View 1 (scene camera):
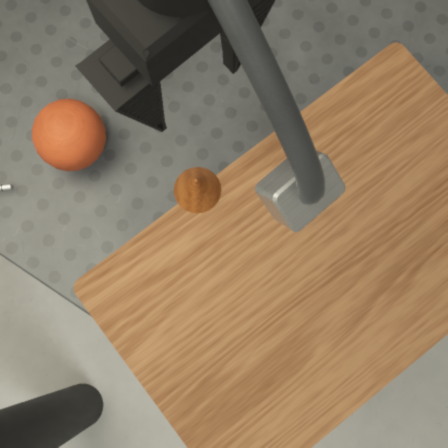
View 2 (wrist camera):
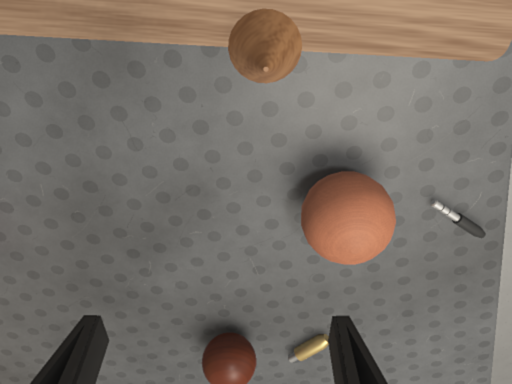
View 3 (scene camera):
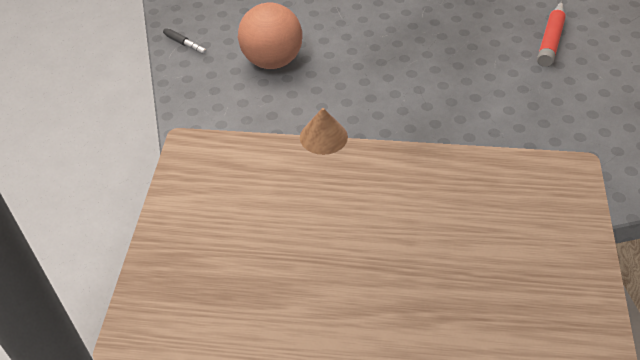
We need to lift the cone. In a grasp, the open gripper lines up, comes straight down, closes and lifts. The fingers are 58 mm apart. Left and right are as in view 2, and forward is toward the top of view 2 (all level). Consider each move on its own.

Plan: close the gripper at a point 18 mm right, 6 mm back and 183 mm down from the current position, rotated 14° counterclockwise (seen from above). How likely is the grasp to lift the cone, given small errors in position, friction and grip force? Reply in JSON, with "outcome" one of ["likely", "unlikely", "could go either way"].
{"outcome": "unlikely"}

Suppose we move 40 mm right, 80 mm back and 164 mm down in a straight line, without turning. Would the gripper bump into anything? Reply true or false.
true

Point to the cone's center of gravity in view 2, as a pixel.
(265, 53)

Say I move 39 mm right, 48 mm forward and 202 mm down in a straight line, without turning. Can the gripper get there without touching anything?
Yes.
